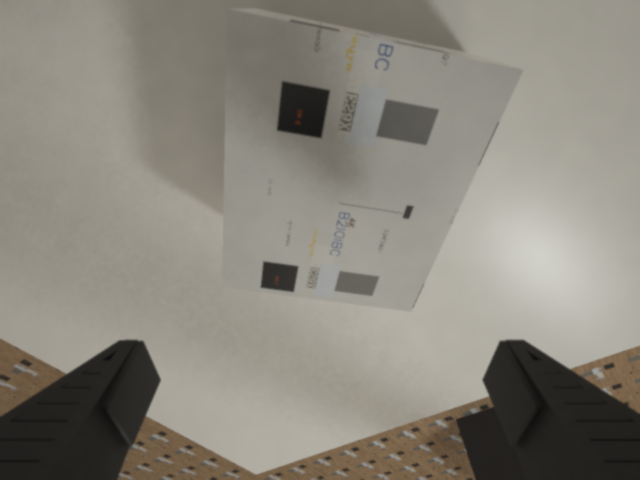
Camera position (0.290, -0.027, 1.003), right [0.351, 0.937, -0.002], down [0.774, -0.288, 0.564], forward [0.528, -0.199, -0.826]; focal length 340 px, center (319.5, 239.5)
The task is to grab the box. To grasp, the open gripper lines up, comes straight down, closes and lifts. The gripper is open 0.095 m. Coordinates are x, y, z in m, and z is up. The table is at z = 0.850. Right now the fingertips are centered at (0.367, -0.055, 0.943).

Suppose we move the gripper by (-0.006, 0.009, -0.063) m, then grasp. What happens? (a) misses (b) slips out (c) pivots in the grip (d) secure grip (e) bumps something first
d

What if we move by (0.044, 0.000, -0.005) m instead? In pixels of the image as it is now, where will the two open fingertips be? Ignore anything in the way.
(233, 419) and (494, 419)

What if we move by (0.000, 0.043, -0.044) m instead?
(301, 231) and (562, 230)
